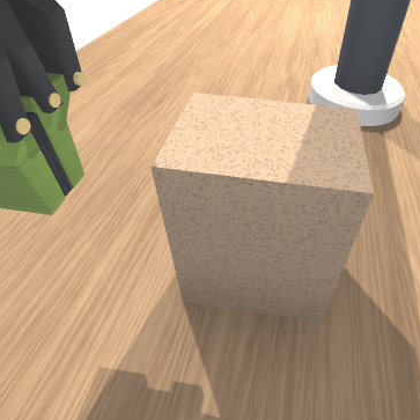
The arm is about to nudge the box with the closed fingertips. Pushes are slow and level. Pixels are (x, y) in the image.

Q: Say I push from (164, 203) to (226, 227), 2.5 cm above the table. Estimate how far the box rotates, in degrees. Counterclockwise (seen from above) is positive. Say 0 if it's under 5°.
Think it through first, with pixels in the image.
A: In the image, it goes mostly right.
The center of mass is at (261, 214). Projected to the push's height, it's at (259, 240).
The push's line passes through the center of mass.
Pushing right, through the center of mass, slides it with almost no turn.
Answer: 0
